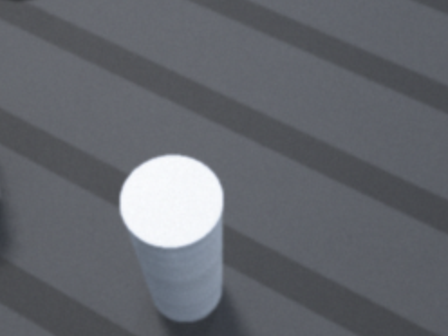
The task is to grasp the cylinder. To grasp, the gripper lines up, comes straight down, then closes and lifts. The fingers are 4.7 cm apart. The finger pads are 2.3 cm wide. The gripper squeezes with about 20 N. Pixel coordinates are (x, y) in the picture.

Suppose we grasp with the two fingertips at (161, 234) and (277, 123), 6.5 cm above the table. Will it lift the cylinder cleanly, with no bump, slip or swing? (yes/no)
no
